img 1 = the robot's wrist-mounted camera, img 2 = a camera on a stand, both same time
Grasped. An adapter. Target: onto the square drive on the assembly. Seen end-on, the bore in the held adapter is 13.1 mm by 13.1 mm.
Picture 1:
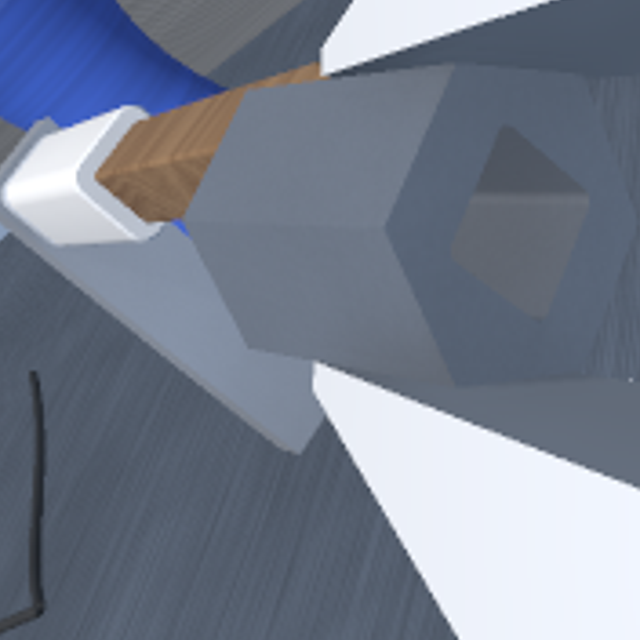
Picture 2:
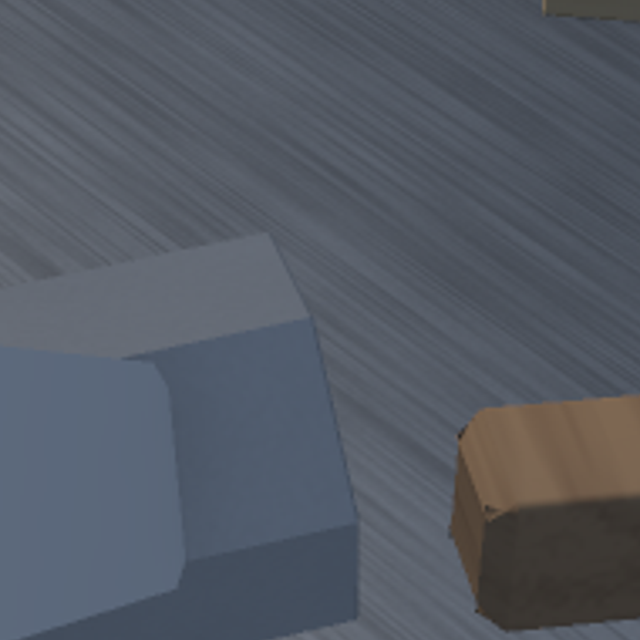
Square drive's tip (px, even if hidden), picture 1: (333, 131)
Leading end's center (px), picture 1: (307, 218)
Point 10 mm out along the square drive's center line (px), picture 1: (376, 122)
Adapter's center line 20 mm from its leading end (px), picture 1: (428, 221)
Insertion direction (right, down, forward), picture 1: [-0.42, 0.02, 0.91]
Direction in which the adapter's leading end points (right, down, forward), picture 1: [-0.53, -0.03, 0.85]
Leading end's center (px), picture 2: (315, 426)
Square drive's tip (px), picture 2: (467, 523)
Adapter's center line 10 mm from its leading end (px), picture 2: (191, 454)
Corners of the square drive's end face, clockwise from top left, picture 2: (456, 426), (488, 512), (478, 619), (447, 532)
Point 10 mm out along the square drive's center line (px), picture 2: (338, 535)
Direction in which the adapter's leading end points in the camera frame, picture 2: [0.96, -0.23, 0.15]
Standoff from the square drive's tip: 9.1 mm
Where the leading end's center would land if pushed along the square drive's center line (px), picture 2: (428, 416)
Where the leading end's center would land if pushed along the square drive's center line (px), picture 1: (270, 221)
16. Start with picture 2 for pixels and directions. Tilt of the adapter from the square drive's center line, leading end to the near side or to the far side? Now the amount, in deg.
3° to the near side
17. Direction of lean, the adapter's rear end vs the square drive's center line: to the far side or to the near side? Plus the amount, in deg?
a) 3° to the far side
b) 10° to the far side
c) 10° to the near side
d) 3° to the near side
a
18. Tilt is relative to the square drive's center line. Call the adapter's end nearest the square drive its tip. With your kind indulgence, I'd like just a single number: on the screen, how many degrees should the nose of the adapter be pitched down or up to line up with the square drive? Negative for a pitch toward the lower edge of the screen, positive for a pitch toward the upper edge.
-7°
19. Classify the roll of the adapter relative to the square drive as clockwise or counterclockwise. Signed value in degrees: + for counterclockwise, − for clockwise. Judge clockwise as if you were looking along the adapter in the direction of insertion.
10
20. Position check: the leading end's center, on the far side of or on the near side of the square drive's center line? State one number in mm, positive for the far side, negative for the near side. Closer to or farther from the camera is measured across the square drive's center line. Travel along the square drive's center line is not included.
10.5
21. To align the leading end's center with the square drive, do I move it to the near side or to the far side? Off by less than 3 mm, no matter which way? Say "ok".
Near side
